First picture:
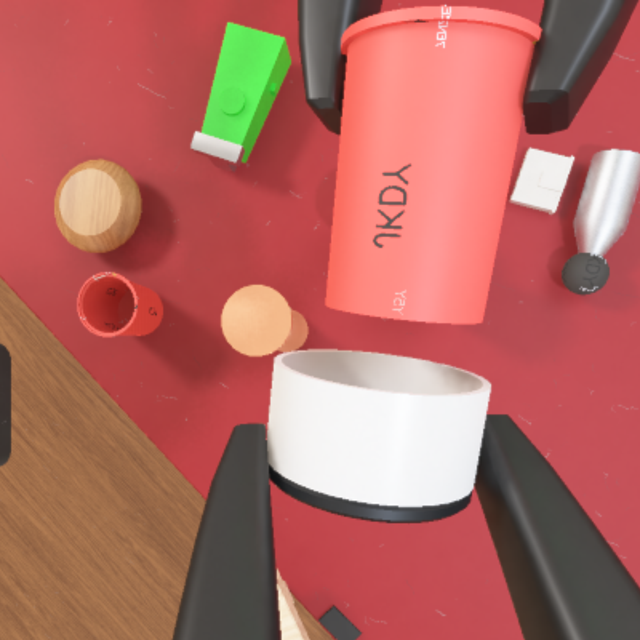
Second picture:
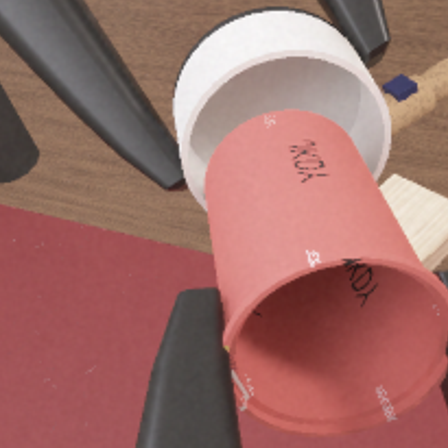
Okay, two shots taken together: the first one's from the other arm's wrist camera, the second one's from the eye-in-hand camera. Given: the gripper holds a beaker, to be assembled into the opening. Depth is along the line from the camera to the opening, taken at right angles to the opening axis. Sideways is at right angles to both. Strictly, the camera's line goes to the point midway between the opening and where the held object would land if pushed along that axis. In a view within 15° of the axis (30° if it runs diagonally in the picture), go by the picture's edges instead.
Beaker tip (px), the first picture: (401, 312)
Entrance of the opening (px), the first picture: (379, 369)
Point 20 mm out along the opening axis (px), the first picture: (391, 282)
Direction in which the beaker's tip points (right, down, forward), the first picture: [-0.08, 0.97, 0.22]
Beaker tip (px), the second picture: (282, 181)
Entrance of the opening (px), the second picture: (286, 149)
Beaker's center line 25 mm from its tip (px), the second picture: (305, 247)
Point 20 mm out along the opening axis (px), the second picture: (303, 195)
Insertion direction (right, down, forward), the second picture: [-0.09, -0.58, 0.81]
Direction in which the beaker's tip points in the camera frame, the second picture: [-0.09, -0.58, 0.81]
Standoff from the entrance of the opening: 13.7 mm
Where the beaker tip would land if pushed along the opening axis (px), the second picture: (272, 150)
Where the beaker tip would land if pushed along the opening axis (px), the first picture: (393, 371)

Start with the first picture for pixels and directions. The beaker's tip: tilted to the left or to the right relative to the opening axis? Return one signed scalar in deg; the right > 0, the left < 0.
0

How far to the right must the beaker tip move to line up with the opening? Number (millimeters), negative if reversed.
-3.2

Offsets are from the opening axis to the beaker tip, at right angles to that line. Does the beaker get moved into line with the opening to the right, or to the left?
left

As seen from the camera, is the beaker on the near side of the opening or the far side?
near

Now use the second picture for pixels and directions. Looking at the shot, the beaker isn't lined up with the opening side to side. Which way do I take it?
Right

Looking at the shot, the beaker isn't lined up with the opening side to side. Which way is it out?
Left
